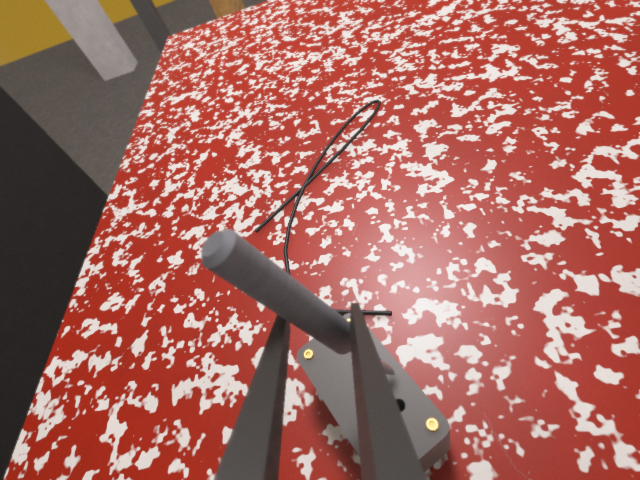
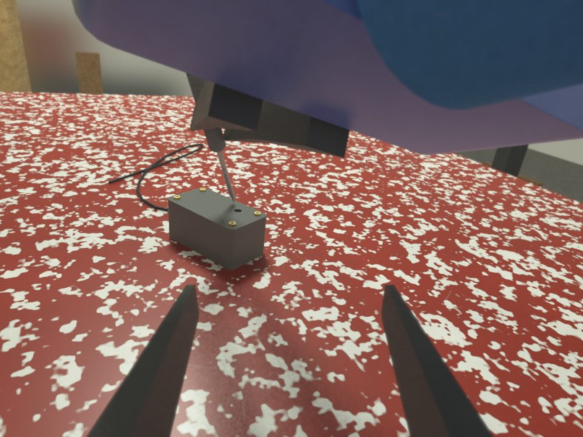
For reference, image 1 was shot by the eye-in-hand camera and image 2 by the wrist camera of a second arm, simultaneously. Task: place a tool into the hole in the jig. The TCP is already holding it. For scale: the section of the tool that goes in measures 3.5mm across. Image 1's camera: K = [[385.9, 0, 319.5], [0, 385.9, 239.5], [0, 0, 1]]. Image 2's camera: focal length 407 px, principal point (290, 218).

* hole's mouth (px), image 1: (398, 405)
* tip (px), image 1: (394, 374)
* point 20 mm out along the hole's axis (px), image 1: (391, 388)
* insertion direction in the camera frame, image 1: [0.27, 0.61, 0.75]
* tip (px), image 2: (234, 201)
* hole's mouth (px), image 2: (237, 210)
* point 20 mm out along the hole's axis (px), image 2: (239, 181)
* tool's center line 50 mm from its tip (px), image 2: (213, 131)
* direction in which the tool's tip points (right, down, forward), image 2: [0.19, 0.84, 0.51]
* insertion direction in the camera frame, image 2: [-0.10, 0.90, 0.42]
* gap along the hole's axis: 1.2 mm
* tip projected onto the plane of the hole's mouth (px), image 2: (233, 203)
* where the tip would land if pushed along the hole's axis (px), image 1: (394, 375)
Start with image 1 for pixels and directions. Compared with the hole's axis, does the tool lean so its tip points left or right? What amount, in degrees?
right, 17°
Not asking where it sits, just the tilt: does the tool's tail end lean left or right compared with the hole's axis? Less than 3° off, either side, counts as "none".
left
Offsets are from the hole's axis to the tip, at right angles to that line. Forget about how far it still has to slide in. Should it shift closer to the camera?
Yes
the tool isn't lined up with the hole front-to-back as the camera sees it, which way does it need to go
forward, toward the camera
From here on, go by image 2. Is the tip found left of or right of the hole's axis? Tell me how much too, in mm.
left, 2.8 mm
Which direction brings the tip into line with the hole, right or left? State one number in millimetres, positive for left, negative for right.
-2.8
